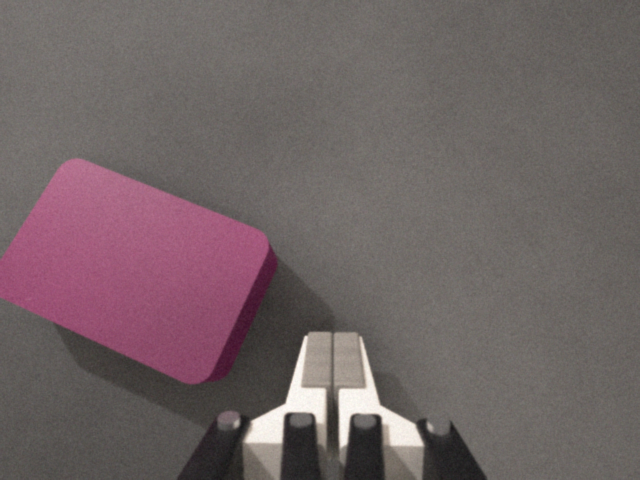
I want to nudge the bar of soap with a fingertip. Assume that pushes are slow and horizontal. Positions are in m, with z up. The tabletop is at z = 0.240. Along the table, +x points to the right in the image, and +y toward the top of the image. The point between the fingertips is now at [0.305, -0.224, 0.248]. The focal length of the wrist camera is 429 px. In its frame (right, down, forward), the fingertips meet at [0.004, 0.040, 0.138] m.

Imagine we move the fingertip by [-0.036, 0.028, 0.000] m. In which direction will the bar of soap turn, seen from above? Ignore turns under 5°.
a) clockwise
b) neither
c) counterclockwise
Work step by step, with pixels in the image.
The push goes from [333, 363] to [228, 278].
In the image, it goes mostly left.
The center of mass is at [145, 270]. Projected to the push's height, it's at [149, 272].
The push's line passes above the center of mass.
Pushing left, above the center of mass, turns it counterclockwise.
Answer: c

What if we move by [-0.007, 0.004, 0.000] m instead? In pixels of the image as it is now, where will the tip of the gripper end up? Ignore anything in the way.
[312, 351]

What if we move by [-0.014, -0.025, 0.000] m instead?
[288, 448]
